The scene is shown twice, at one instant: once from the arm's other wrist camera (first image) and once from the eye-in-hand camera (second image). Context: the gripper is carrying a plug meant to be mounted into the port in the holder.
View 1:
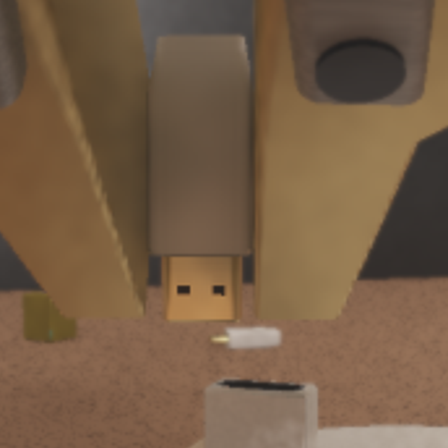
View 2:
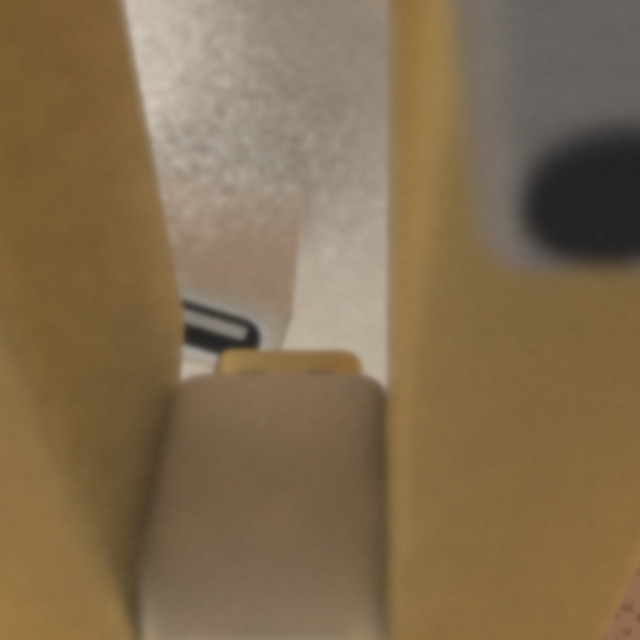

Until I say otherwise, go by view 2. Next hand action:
Turn the plug 18.9 degrees clockwise, as seen from its tail end. Move the plug 6 mm to the left and 2 mm further from the camera. Then slide it straight in.
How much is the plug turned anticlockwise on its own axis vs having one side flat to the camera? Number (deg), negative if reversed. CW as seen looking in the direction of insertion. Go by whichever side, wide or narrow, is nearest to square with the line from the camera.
6.8
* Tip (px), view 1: (202, 320)
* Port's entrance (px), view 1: (261, 385)
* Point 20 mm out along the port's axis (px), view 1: (261, 195)
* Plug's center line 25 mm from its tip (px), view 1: (201, 79)
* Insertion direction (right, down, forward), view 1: [0.00, 1.00, 0.09]
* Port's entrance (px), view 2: (190, 323)
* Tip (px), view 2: (289, 368)
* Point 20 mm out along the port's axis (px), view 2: (152, 506)
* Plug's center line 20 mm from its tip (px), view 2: (269, 575)
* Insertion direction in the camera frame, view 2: [0.00, -0.61, 0.79]
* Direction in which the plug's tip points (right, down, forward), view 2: [0.00, -0.61, 0.79]
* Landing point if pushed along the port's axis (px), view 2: (294, 311)
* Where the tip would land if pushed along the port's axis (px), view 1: (202, 387)
